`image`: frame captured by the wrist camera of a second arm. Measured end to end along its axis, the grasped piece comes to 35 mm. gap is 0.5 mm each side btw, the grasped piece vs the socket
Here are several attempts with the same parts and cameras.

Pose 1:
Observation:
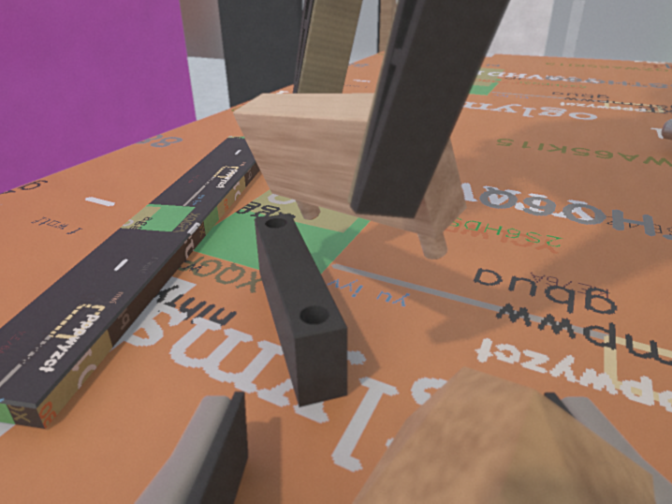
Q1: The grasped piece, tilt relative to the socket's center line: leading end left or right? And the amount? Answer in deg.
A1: 19 deg right
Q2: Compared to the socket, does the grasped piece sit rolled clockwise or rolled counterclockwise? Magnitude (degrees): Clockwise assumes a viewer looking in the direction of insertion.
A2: 26 deg counterclockwise
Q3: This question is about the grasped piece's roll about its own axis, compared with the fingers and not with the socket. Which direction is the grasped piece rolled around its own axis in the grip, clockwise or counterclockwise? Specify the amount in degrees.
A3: 26 deg counterclockwise
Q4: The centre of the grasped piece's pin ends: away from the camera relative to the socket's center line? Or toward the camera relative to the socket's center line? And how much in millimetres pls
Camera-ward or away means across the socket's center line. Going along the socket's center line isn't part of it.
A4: 4.7 mm away
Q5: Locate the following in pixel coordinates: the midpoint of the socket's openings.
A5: (292, 261)
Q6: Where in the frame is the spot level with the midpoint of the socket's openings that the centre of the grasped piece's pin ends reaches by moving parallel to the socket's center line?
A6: (365, 250)
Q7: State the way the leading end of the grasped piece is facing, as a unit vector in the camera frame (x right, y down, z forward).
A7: [0.34, 0.79, 0.51]

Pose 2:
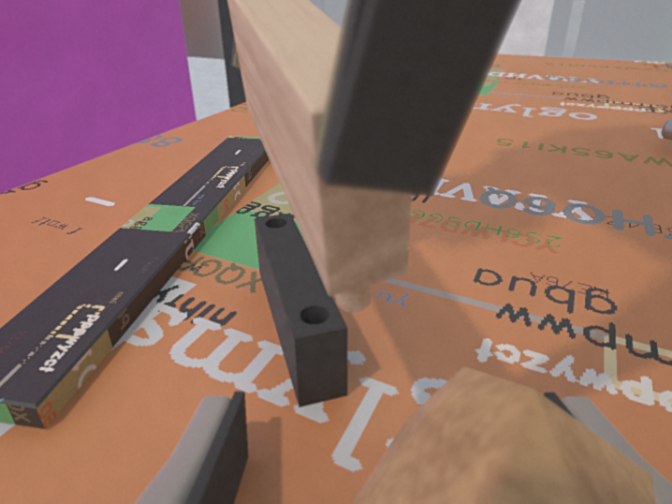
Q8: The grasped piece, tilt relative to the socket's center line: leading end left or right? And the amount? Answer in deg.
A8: 4 deg right
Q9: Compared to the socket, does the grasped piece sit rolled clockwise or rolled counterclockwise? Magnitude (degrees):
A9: 1 deg counterclockwise
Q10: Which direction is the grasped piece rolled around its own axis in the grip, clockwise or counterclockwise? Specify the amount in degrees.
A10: 1 deg clockwise
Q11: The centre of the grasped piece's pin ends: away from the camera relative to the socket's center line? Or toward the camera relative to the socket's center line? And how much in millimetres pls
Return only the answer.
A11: 22.6 mm toward
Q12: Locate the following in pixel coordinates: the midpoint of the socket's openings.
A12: (292, 261)
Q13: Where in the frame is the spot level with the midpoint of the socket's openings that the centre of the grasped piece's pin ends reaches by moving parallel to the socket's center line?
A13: (316, 318)
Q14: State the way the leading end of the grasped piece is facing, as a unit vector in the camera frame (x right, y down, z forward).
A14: [0.07, 0.77, 0.63]

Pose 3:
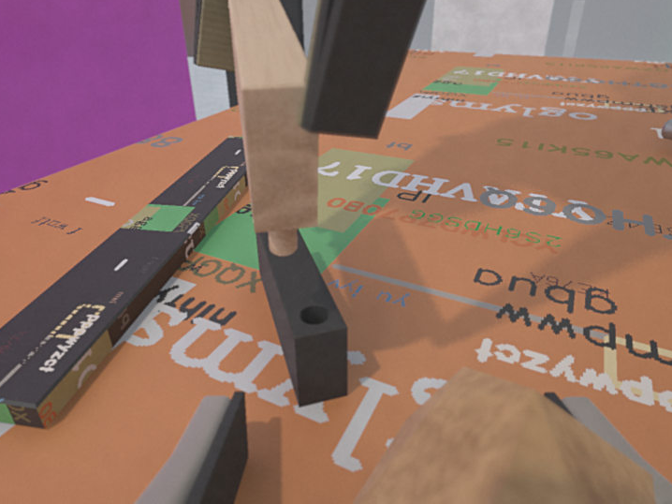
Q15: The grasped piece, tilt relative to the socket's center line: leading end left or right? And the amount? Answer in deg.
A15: 1 deg left
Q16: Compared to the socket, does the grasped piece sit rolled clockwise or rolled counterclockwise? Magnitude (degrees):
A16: 5 deg clockwise
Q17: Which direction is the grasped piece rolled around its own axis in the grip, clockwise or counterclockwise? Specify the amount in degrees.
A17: 16 deg clockwise
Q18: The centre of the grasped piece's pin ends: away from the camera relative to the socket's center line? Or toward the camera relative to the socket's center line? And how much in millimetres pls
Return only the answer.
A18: 0.5 mm toward
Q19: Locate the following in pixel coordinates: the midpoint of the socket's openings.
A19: (292, 261)
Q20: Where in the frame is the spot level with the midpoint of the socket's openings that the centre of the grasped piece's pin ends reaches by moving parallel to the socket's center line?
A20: (277, 264)
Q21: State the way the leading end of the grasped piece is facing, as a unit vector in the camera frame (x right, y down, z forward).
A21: [-0.03, 0.79, 0.62]

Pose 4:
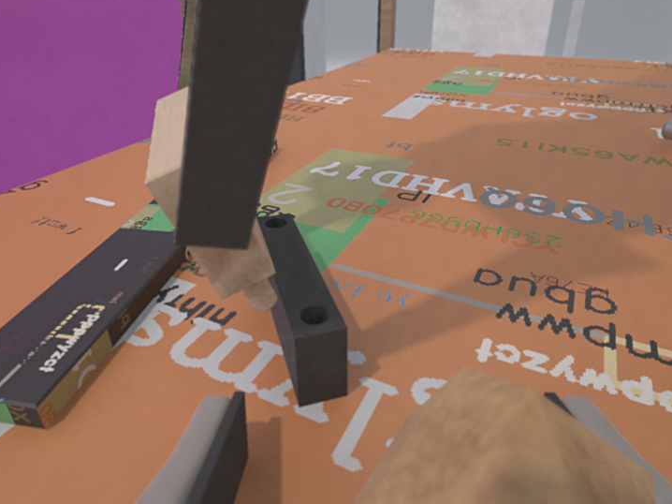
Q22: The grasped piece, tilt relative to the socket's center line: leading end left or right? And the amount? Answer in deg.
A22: 20 deg right
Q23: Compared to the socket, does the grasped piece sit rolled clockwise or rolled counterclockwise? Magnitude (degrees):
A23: 0 deg
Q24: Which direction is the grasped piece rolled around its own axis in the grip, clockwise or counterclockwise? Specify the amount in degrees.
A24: 0 deg
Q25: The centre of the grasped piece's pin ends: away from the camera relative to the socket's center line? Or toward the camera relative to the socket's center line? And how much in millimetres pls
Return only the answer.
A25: 1.1 mm toward
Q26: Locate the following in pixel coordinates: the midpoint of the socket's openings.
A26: (292, 261)
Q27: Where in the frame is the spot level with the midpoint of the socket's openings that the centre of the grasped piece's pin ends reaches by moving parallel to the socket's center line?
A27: (252, 267)
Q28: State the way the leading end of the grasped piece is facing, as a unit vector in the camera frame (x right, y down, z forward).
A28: [0.35, 0.79, 0.51]
